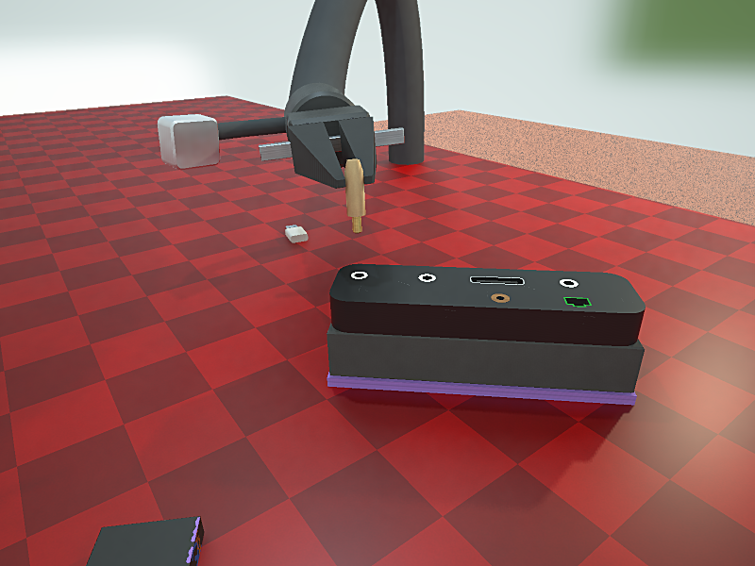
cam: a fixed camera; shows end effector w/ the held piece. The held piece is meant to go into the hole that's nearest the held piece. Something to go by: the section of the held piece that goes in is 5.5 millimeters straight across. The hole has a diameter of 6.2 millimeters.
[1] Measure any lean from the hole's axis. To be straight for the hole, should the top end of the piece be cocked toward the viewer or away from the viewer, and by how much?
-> Toward the viewer, 6°

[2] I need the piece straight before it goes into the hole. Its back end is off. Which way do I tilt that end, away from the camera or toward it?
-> Toward the camera.

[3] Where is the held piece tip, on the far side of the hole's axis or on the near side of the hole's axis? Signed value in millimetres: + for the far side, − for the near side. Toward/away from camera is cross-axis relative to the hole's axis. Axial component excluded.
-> 2.4

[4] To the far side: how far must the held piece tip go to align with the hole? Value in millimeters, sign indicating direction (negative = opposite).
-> -2.4
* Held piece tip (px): (357, 232)
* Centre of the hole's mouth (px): (359, 275)
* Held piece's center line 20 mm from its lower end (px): (355, 199)
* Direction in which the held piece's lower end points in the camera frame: [0.04, 0.93, 0.35]
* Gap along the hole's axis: 27.5 mm
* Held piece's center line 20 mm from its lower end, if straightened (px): (356, 200)
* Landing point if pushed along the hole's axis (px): (359, 273)
